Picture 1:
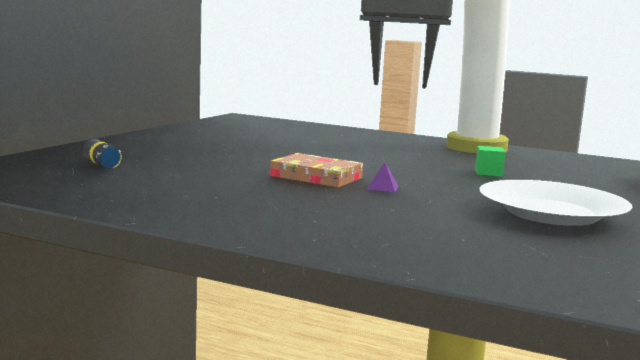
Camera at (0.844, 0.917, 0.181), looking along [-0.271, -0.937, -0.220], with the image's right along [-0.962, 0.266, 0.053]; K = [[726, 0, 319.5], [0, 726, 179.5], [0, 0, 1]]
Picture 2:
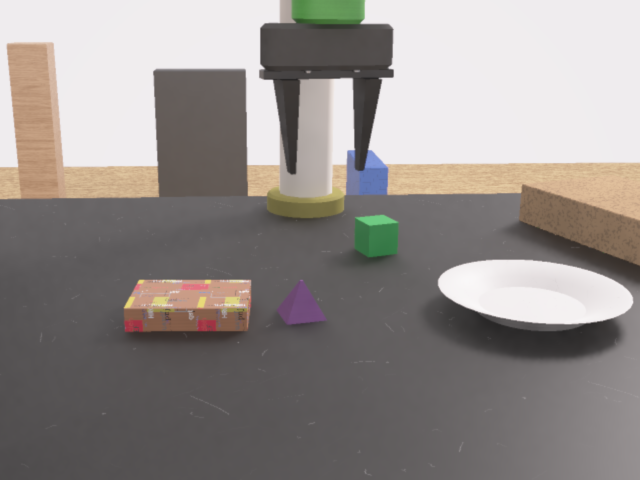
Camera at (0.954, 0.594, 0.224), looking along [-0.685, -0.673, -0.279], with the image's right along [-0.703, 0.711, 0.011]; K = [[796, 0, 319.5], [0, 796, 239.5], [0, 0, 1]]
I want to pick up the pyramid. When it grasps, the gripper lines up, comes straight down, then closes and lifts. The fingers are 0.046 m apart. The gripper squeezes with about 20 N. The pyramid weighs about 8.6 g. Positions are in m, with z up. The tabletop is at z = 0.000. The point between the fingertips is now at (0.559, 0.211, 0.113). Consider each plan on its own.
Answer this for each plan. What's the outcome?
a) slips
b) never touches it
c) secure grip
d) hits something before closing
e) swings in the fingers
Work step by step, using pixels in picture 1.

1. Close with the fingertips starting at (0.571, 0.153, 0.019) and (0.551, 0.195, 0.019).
Open fingertips: (364, 164) and (394, 172)
Their height above the table: 0.019 m
Way in: clear.
The fingers overlap it by 0.008 m from their tips.
They meet a corner or a slope.
That's too steep for friction to hold.
Answer: a

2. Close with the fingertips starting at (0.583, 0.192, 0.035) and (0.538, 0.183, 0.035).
Open fingertips: (366, 157) and (402, 155)
Their height above the table: 0.035 m
Way in: clear.
Between the pads: nothing. They close 0.007 m short of it.
Answer: b
